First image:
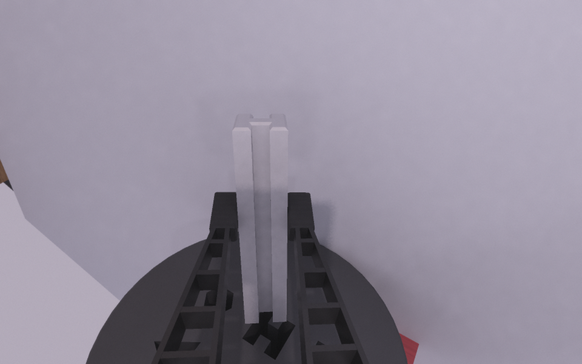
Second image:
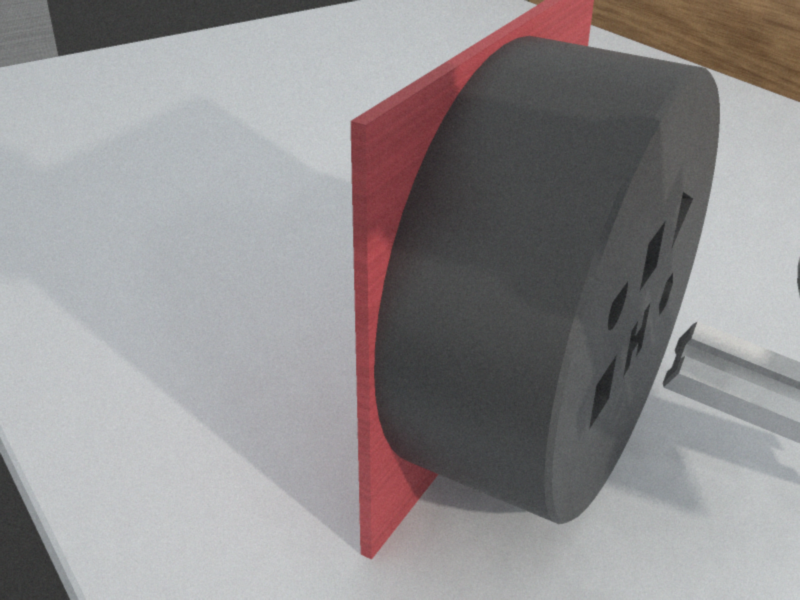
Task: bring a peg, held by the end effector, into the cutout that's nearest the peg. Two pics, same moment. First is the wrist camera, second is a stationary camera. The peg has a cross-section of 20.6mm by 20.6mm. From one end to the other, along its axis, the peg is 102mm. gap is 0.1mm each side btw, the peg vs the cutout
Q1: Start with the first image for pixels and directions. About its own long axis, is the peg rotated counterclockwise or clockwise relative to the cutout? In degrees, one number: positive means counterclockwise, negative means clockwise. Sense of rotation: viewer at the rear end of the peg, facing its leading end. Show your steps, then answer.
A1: Across its leading end, its midline runs from (248,308) to (283,307)
Matched to the cutout, that would run from (251,301) to (281,315)
So it's rolled about 34° counterclockwise
Answer: 34
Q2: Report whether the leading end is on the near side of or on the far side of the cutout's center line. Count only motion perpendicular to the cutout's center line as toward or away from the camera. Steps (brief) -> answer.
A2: The first image: leading end at (266,308), cutout at (269,331)
The second image: leading end at (677,354), cutout at (636,339)
Let g be the gap along the axis, d the offset away from the first image's camera, and s the offset to the right in the first image
s ≈ -2.0 mm
In the first image it looks 11.5 mm out along the axis: 0.39 g + 0.92 d + 0.01 s = 11.5
In the second image it looks 15.0 mm out along the axis: 0.98 g + 0.17 d - 0.07 s = 15.0
Solving: g = 14.0 mm, d = 6.6 mm
Answer: far side
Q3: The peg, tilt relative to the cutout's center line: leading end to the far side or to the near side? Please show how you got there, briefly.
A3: If it were straight, the peg would be seen about 26° from end-on
It's seen about 43° from end-on
Its rear end leans 43 - 26 = 17° to the far side, so its leading end points to the near side
Answer: near side
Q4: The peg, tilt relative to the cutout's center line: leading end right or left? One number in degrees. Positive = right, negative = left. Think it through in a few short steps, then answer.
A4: Leading end at (266,308)
50 mm back along its center line: (263,229)
If it were straight, that would be at (266,253)
The difference has a component of 3.7 px left
At about 2.25 px/mm, that's 3.7 / 2.25 = 1.6 mm
Its rear end leans asin(1.6 / 50) = 2° that way, so its leading end points right
Answer: 2
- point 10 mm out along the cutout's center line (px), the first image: (269,323)
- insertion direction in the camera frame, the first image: [-0.07, 0.73, 0.68]
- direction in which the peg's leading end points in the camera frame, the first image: [-0.02, 0.90, 0.44]
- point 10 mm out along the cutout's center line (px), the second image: (664,348)
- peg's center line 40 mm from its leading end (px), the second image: (785,397)
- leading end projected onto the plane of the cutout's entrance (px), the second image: (639,342)
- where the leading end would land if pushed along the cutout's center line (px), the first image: (265,319)
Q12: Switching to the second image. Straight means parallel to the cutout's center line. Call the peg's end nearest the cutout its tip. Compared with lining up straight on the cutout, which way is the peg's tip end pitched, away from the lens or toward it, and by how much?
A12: Toward the lens, 16°
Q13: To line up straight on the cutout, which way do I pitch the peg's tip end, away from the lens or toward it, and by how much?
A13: Away from the lens, 16°
